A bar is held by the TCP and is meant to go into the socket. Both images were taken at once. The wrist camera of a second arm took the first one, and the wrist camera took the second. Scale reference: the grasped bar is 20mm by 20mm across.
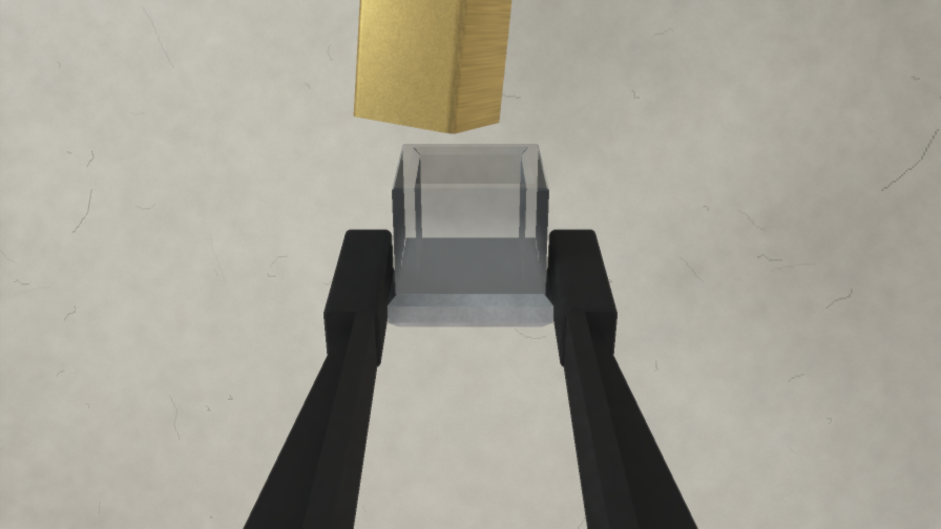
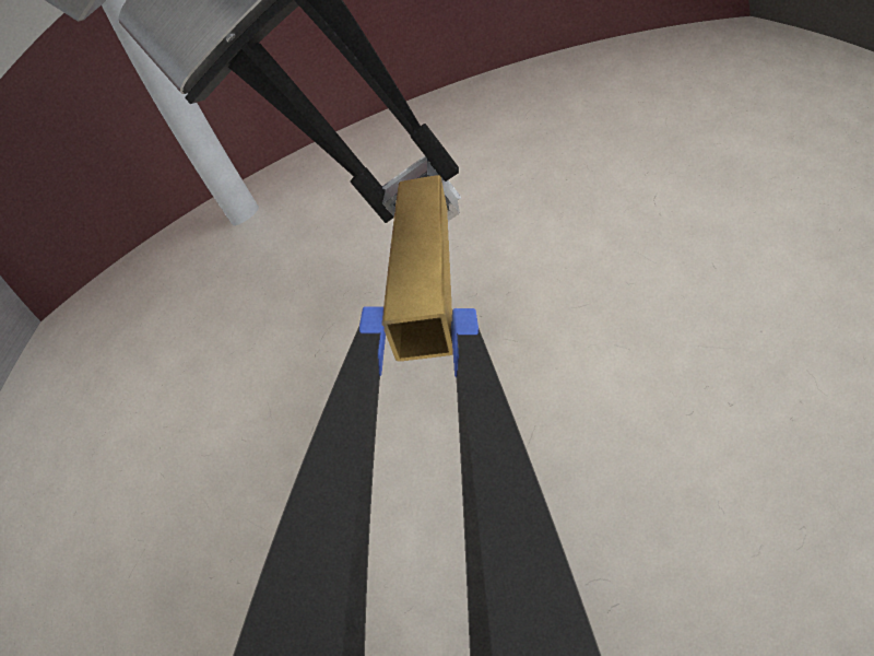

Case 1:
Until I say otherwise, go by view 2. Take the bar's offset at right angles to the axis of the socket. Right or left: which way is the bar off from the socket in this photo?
It's off to the right.
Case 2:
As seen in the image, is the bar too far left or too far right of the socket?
Too far right
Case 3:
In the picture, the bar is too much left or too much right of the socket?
Too much right
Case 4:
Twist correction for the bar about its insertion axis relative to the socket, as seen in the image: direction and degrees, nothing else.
counterclockwise 26°
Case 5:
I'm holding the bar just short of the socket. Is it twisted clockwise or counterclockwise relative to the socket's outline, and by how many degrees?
Clockwise, 26 degrees.
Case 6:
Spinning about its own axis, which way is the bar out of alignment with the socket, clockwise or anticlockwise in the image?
It's out clockwise.
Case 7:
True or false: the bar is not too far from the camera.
True
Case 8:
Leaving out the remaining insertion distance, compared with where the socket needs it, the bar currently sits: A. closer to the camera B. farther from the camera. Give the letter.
A
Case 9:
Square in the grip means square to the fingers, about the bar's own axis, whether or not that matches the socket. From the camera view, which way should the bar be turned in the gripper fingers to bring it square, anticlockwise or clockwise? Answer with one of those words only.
clockwise
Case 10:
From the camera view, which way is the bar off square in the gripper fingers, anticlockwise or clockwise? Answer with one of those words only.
anticlockwise
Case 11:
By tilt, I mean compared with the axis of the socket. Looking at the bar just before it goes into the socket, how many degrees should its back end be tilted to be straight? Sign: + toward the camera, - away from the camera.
+8°
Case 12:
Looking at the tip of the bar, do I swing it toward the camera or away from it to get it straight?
Away
